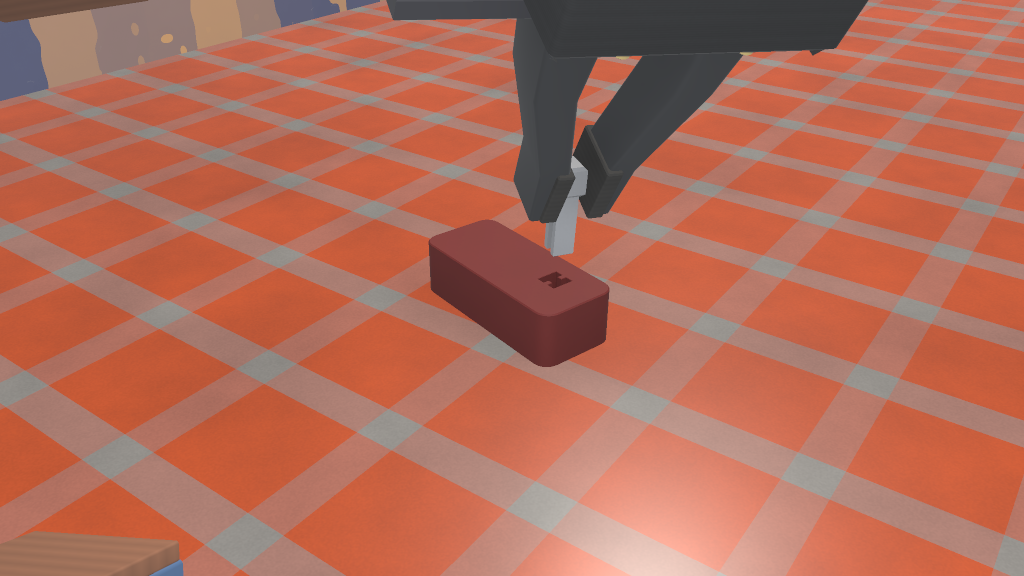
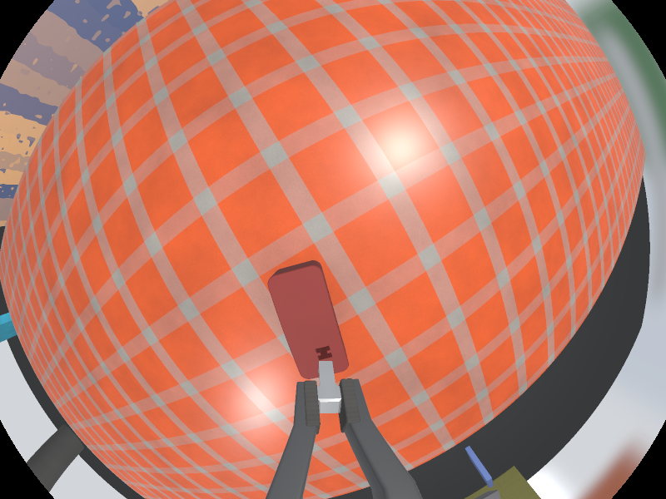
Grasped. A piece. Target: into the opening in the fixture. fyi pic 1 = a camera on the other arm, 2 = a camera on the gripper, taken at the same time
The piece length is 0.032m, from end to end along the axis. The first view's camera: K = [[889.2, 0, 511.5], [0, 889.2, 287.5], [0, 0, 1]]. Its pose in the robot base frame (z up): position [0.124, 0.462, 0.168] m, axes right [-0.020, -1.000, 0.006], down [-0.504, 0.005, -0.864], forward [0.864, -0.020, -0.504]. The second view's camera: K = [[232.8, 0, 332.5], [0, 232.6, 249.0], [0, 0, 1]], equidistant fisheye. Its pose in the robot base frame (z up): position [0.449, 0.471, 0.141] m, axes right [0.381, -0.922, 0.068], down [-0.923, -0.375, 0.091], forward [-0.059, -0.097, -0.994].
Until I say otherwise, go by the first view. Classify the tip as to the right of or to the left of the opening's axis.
Right
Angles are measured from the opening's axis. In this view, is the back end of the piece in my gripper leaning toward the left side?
No
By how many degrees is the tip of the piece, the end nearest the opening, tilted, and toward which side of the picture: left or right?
3° to the left
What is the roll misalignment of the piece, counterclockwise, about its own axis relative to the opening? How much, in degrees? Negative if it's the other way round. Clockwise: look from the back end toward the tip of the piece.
-17
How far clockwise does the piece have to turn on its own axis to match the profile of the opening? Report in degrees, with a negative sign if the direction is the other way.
-17
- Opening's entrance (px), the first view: [554, 279]
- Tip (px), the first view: [558, 250]
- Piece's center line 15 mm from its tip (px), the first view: [562, 209]
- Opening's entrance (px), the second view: [323, 353]
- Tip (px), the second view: [325, 365]
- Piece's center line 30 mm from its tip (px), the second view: [329, 405]
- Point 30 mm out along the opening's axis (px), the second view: [326, 383]
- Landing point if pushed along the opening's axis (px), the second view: [324, 354]
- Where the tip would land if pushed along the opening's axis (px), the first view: [557, 281]
